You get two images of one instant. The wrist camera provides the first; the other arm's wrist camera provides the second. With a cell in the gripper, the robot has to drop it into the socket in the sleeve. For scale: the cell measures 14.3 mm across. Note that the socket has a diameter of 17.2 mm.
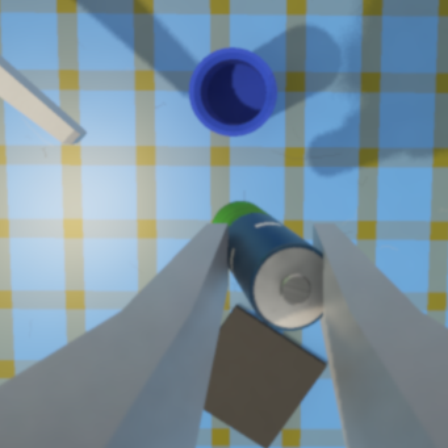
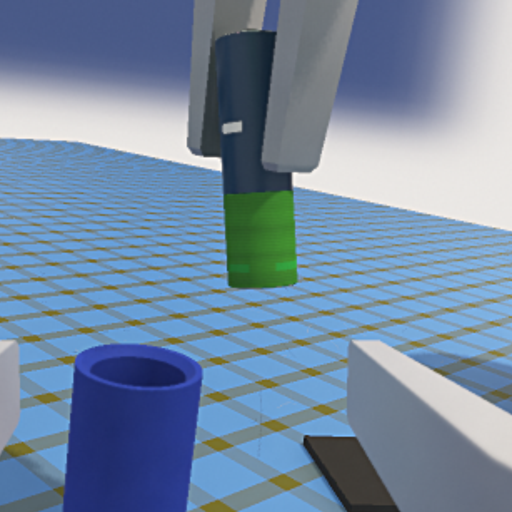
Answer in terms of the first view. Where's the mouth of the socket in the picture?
[233, 92]
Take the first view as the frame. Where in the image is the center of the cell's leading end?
[239, 229]
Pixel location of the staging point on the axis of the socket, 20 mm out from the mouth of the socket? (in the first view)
[227, 90]
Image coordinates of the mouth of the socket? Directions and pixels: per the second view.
[139, 365]
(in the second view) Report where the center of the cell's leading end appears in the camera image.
[262, 285]
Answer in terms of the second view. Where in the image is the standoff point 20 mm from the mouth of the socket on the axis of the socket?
[150, 254]
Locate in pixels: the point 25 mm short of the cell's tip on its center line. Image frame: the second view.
[256, 163]
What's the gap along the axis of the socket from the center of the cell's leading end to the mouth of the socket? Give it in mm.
11 mm
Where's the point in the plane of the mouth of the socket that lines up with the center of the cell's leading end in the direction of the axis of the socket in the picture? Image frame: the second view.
[255, 336]
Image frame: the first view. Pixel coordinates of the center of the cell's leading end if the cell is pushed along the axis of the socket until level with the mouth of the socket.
[241, 220]
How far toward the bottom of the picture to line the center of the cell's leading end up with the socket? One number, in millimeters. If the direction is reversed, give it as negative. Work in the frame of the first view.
-33
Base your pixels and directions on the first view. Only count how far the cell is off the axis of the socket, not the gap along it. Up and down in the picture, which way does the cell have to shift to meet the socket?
Up
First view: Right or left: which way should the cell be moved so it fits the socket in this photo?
left
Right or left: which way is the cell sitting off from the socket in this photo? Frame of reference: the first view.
right
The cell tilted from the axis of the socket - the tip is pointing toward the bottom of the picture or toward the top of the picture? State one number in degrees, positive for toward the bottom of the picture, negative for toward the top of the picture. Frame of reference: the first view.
+1.5
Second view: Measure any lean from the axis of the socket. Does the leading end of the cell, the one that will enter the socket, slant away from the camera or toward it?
toward
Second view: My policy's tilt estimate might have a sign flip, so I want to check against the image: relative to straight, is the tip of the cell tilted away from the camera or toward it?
The tip is tilted toward the camera.
